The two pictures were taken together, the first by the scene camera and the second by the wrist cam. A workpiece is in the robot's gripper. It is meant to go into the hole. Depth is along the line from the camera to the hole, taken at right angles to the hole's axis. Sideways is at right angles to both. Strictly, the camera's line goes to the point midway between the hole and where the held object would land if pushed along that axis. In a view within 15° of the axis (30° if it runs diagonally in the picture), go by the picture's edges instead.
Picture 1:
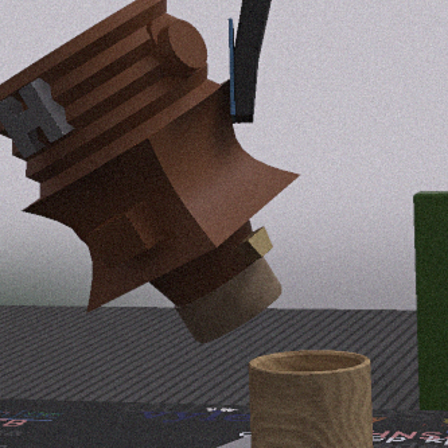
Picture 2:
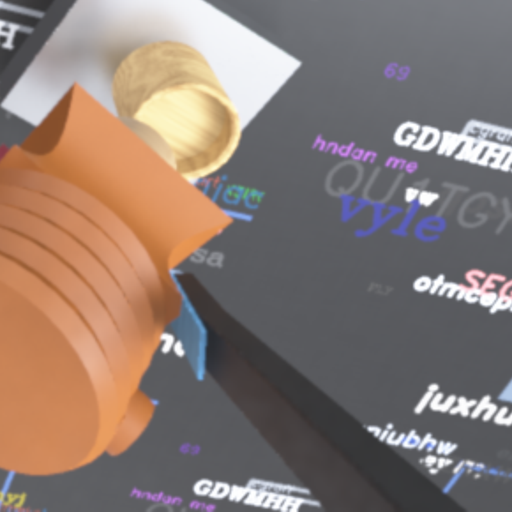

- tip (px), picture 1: [240, 316]
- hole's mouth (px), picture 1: [309, 361]
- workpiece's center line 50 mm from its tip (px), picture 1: [143, 161]
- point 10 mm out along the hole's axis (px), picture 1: [307, 324]
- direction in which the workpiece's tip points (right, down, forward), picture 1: [0.53, 0.85, 0.07]
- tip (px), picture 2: [129, 158]
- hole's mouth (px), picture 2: [184, 134]
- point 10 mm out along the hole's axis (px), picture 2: [192, 152]
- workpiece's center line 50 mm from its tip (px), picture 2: [55, 261]
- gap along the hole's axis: 12.9 mm
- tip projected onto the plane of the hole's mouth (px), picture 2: [122, 135]
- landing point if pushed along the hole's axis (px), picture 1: [242, 363]
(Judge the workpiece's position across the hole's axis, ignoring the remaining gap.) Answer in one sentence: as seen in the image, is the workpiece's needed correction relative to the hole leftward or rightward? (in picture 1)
Its needed correction is rightward.
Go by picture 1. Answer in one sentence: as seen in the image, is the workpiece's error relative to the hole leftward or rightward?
Its error is leftward.
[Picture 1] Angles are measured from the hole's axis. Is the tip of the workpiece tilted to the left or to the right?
The tip is tilted to the right.
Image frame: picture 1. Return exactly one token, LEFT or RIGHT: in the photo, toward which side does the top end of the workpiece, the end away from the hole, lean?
LEFT
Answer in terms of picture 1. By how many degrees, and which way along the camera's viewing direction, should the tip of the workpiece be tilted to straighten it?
2° toward the camera
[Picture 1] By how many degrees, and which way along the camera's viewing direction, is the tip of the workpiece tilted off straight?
2° away from the camera
